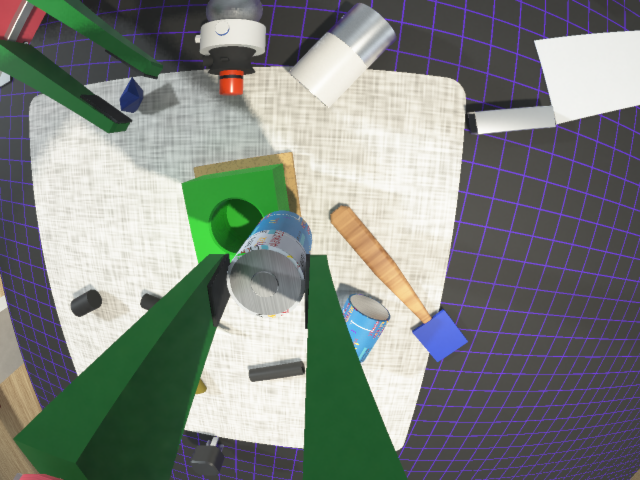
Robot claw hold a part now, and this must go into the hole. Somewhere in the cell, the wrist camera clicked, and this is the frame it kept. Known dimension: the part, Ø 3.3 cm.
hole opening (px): [237, 227]
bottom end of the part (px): [283, 238]
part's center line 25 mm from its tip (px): [277, 253]
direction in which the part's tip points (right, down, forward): [0.04, -0.29, 0.96]
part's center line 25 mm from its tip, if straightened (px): [275, 253]
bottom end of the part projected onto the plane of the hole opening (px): [283, 237]

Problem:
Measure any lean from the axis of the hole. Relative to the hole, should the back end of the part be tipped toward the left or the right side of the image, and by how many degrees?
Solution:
Toward the left side, 2 degrees

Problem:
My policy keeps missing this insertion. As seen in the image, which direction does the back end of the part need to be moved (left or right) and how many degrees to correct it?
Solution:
Left, 2 degrees

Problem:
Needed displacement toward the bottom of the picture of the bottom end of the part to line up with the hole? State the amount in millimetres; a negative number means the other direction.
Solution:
-5.5

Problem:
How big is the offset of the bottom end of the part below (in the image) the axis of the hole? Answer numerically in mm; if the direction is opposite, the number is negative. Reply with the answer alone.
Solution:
+5.5
